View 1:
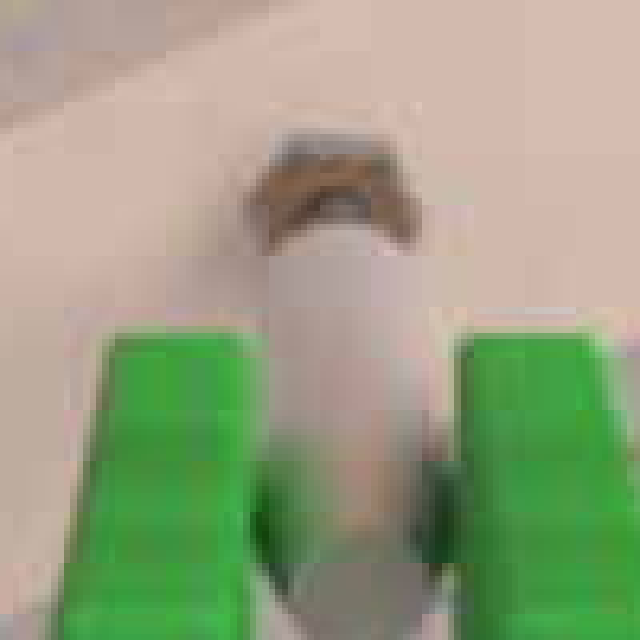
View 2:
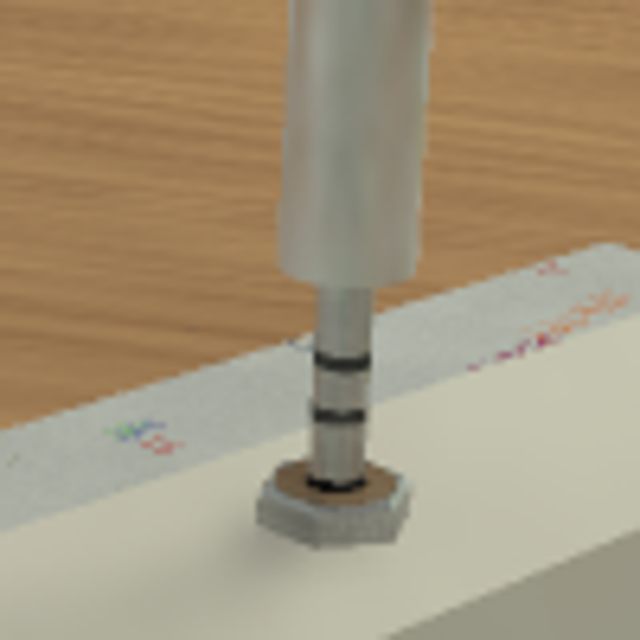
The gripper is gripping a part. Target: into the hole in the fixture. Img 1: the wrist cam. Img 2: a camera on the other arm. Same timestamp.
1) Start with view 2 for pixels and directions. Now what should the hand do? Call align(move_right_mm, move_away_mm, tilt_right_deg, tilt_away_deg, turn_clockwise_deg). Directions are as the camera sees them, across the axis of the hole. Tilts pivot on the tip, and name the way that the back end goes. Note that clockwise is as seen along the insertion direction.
align(0.0, 0.0, 0, 0, 0)

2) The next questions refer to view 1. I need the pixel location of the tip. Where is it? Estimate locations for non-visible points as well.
(335, 225)

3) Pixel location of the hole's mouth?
(335, 224)

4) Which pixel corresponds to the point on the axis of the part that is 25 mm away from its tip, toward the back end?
(345, 376)

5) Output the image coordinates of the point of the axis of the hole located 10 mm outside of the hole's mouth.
(337, 279)

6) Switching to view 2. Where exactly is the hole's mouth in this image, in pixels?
(335, 481)

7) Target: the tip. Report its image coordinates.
(336, 479)

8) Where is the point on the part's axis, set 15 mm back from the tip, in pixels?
(347, 250)

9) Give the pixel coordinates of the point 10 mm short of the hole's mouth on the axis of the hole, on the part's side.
(342, 330)

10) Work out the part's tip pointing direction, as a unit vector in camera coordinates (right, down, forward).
[-0.06, 0.93, 0.35]

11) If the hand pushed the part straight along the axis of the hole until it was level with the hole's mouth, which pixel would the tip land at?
(336, 481)

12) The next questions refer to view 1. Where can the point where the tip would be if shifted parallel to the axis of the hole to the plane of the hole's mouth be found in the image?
(335, 224)

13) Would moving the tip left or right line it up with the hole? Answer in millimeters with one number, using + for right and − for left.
0.0
